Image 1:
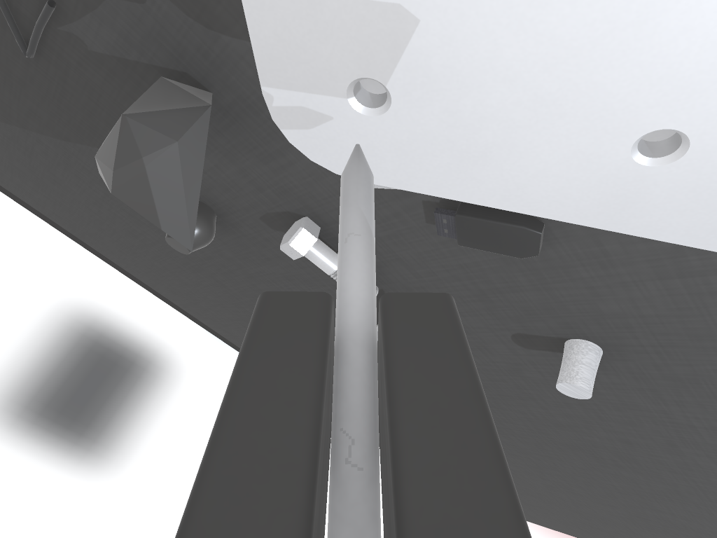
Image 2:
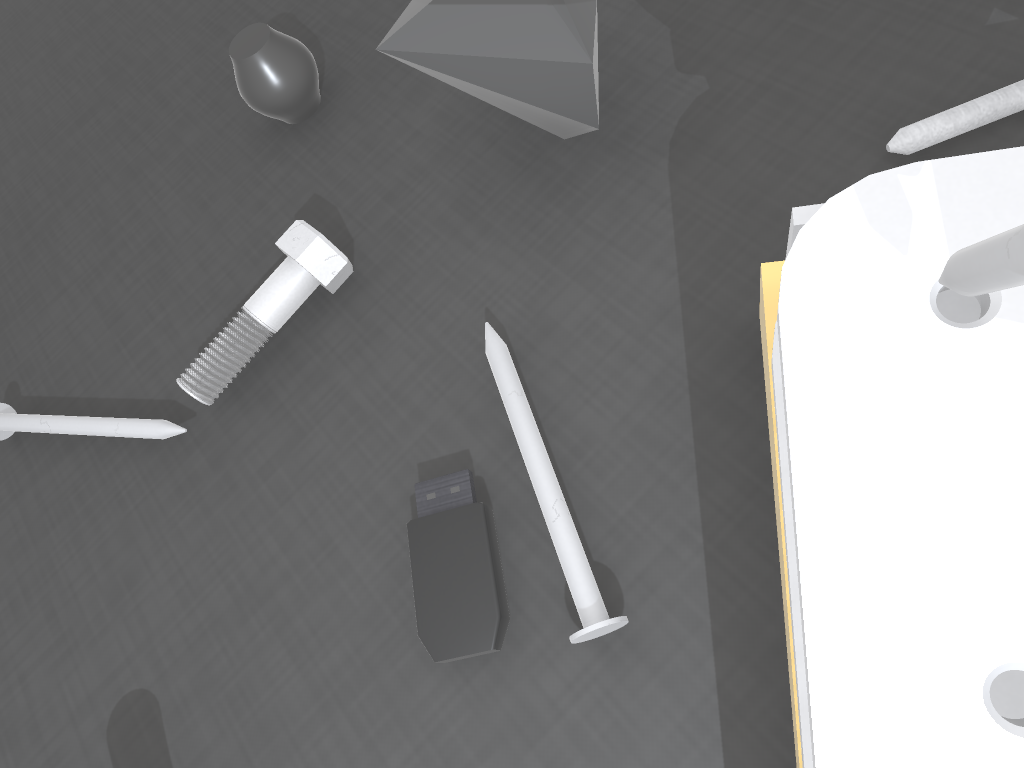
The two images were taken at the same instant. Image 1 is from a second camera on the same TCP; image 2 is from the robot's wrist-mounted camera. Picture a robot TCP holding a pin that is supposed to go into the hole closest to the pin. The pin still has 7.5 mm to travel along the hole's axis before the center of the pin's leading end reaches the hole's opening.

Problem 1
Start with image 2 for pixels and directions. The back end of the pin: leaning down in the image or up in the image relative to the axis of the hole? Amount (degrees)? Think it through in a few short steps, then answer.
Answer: Tip at (942, 280)
10 mm back along its center line: (978, 269)
If it were straight, that would be at (966, 248)
The difference has a component of 21.0 px down in the image
At about 8.52 px/mm, that's 21.0 / 8.52 = 2.5 mm
Its back end leans asin(2.5 / 10) = 14° that way, so its tip points up in the image
So: down, 14°
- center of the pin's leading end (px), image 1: (357, 145)
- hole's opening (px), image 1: (368, 97)
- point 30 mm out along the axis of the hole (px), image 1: (320, 232)
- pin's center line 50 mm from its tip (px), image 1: (355, 426)
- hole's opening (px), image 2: (965, 298)
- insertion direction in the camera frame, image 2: [0.32, 0.21, 0.92]
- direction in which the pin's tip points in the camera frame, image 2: [0.22, -0.03, 0.98]
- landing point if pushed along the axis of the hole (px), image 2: (927, 300)
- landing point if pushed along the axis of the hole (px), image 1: (367, 116)
